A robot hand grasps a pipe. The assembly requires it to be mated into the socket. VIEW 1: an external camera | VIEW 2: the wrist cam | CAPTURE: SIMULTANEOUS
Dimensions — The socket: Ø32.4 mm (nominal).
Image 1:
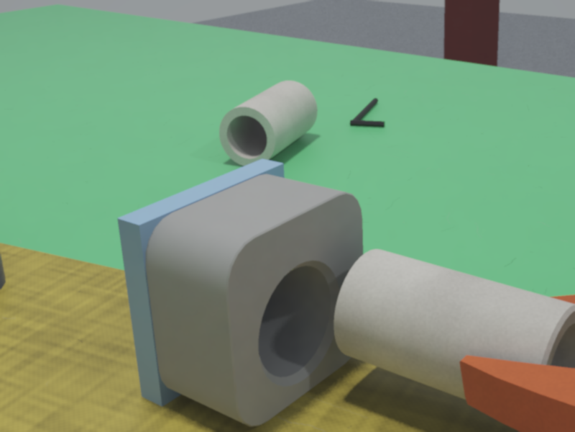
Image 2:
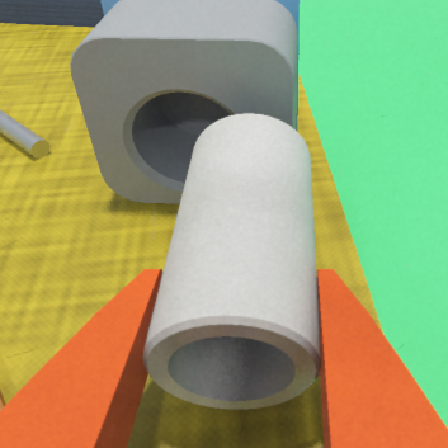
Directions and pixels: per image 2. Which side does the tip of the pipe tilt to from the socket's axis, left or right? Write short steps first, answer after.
Tip at (252, 162)
50 mm back along its center line: (236, 325)
If it were straight, that would be at (225, 321)
The difference has a component of 12.0 px right
At about 5.14 px/mm, that's 12.0 / 5.14 = 2.3 mm
Its back end leans asin(2.3 / 50) = 3° that way, so its tip points left
So: Left
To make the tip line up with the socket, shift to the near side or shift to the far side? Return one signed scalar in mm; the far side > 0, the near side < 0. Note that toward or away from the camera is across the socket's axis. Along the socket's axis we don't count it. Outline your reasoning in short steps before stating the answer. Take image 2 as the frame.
Image 2: tip at (252, 162), socket at (186, 145)
Image 1: tip at (365, 302), socket at (301, 323)
Let g be the gap along the axis, d the offset away from image 2's camera, and s the offset to the right in image 2
s ≈ 18.8 mm
In image 2 it looks -1.3 mm out along the axis: 0.62 g + 0.78 d - 0.08 s = -1.3
In image 1 it looks -11.9 mm across the axis (down is positive): 0.94 d - 0.33 s = -11.9
Solving: g = 8.0 mm, d = -6.1 mm
So: 6.1
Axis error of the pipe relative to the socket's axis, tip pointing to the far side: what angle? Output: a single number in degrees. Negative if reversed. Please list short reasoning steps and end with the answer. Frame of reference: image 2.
If it were straight, the pipe would be seen about 38° from end-on
It's seen about 40° from end-on
Its back end leans 40 - 38 = 2° to the far side, so its tip points to the near side
So: -2
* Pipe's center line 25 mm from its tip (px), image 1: (442, 327)
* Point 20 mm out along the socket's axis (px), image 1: (359, 344)
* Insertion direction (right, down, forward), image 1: [-0.77, -0.20, 0.61]
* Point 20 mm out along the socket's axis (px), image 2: (170, 190)
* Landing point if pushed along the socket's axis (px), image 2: (254, 145)
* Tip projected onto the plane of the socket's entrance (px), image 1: (343, 295)
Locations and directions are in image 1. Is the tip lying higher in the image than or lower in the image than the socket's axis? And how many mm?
Higher, 11.4 mm
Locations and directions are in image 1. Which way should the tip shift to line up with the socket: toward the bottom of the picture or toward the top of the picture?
Down
